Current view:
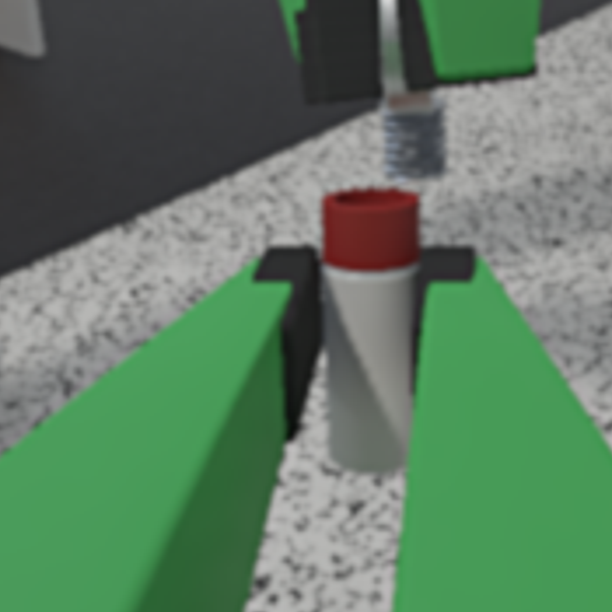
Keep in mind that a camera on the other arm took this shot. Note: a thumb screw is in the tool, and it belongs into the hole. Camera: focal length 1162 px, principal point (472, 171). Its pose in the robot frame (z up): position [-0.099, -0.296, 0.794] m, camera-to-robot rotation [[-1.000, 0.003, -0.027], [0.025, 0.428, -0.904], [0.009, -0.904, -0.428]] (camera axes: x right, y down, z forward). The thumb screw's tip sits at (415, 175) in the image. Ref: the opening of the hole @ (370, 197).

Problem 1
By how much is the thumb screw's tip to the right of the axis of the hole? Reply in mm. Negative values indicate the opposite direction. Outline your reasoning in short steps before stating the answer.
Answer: Tip at (415, 175), hole at (370, 197)
Gap along the axis ≈ 1.5 mm
Pushed straight in, it lands at (415, 185)
Its miss has a component of 45.1 px to the right
Scale that way ≈ 7.07 px/mm
Offset = 45.1 / 7.07 = 6.4 mm
Answer: 6.4
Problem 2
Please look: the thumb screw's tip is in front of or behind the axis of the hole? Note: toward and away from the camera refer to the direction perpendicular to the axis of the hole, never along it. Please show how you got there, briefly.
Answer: Tip at (415, 175), hole at (370, 197)
Gap along the axis ≈ 1.5 mm
Pushed straight in, it lands at (415, 185)
Its miss has a component of 11.3 px away from the viewer
Scale that way ≈ 1.63 px/mm
Offset = 11.3 / 1.63 = 6.9 mm
Answer: Behind
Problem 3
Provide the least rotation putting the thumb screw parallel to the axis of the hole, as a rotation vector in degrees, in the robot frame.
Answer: [2, -1, 0]
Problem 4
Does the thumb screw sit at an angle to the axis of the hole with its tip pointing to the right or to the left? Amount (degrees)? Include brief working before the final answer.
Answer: Tip at (415, 175)
10 mm back along its center line: (413, 107)
If it were straight, that would be at (414, 107)
The difference has a component of 1.0 px to the left
At about 7.02 px/mm, that's 1.0 / 7.02 = 0.1 mm
Its rear end leans asin(0.1 / 10) = 1° that way, so its tip points to the right
Answer: Right, 1°
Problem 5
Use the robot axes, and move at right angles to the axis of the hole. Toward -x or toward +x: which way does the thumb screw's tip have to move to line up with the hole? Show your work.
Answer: Move to the right ≈ -6.4 mm, along [-1.00, -0.04, -0.01]
Move away from the viewer ≈ -6.9 mm, along [0.04, -0.97, -0.22]
x: -6.4 × -1.0 + -6.9 × 0.04 = 6.1 mm
Answer: +x
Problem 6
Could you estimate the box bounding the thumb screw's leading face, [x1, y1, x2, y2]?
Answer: [382, 167, 448, 184]
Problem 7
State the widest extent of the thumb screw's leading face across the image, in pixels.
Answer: 66 px
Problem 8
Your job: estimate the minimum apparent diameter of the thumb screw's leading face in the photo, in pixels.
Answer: 17 px
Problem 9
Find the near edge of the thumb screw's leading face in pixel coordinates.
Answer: (416, 184)
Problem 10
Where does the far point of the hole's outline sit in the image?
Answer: (371, 189)
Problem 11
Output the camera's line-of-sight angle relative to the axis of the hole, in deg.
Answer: 76°
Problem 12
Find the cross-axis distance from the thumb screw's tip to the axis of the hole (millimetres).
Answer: 9.4 mm
